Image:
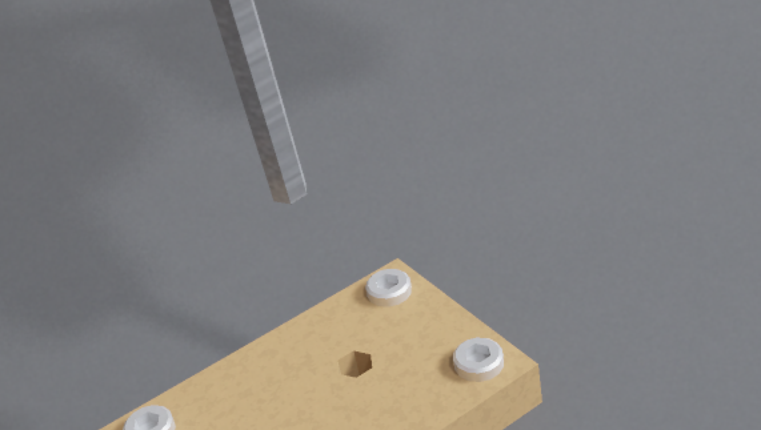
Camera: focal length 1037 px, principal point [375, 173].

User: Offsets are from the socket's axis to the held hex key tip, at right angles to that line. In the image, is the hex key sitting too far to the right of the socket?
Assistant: No

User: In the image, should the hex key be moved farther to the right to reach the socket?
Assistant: Yes

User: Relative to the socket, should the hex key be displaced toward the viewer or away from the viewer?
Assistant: Away from the viewer

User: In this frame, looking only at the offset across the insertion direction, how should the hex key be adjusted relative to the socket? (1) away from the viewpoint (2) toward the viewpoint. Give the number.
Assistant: 1

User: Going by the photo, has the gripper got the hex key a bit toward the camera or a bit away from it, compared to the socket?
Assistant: A bit toward the camera, 2 mm.

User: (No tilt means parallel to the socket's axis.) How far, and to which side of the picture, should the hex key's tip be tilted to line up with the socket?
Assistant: 1.9° to the left

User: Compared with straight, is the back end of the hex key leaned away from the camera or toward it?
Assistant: Toward the camera

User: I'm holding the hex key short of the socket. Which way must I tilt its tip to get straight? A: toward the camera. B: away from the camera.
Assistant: A
